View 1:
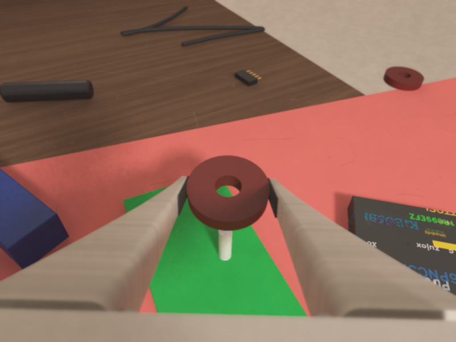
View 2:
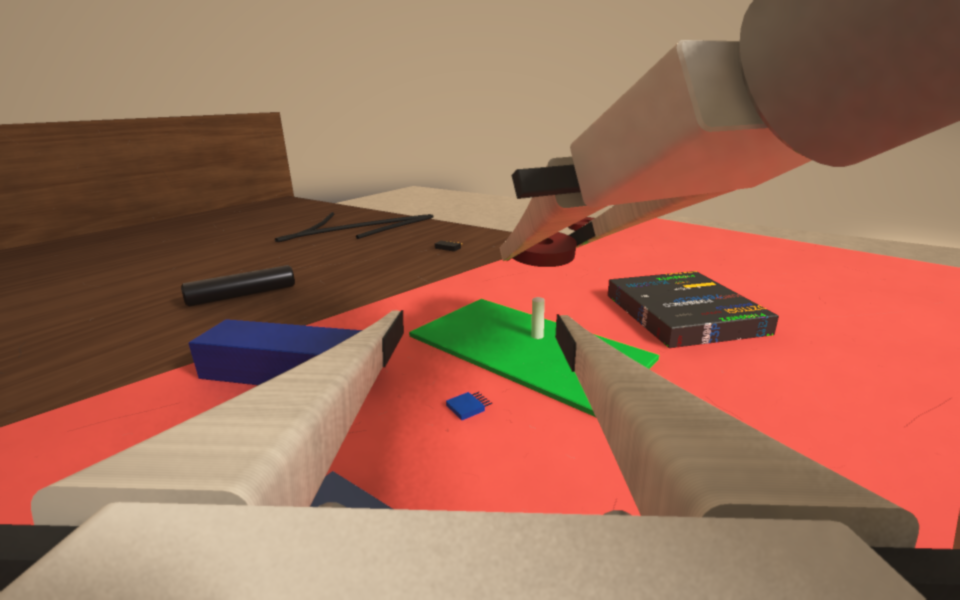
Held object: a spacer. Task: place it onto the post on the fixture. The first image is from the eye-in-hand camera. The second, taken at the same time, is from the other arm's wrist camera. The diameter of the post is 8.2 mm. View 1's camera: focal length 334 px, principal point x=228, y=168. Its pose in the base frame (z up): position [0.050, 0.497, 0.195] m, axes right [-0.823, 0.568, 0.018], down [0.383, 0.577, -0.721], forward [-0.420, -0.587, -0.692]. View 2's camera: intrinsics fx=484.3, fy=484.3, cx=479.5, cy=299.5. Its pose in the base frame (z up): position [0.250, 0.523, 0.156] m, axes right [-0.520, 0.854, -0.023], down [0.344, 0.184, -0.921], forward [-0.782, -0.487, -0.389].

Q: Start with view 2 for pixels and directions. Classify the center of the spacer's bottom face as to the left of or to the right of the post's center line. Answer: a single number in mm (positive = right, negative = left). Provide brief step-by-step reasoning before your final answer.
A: Bottom at x=541, y=253, post at x=538, y=299
Gap along the axis ≈ 31.3 mm
Pushed straight on, it lands at x=539, y=299
Its miss has a component of 1.6 px right
Scale that way ≈ 1.54 px/mm
Offset = 1.6 / 1.54 = 1.0 mm
Answer: 1.0
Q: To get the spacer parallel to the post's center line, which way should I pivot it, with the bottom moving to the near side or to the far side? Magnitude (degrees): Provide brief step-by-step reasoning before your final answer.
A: If it were straight, the spacer would be seen about 72° from end-on
It's seen about 68° from end-on
Its back end leans 72 - 68 = 4° to the near side, so its bottom points to the far side
Answer: Near side, 4°
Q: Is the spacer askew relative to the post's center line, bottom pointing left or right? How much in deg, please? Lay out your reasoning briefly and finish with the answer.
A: Bottom at x=541, y=253
10 mm back along its center line: x=542, y=238
If it were straight, that would be at x=541, y=238
The difference has a component of 0.9 px right
At about 1.62 px/mm, that's 0.9 / 1.62 = 0.6 mm
Its back end leans asin(0.6 / 10) = 3° that way, so its bottom points left
Answer: Left, 3°
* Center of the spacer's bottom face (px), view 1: x=227, y=196
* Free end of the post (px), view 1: x=225, y=230
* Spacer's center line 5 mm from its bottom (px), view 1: x=228, y=190
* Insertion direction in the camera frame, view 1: [-0.02, 0.72, 0.69]
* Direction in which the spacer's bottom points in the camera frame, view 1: [-0.03, 0.65, 0.76]
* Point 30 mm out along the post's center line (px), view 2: x=539, y=255
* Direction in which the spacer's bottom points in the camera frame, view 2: [-0.02, 0.88, 0.47]
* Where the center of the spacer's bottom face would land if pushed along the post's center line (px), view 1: x=226, y=231
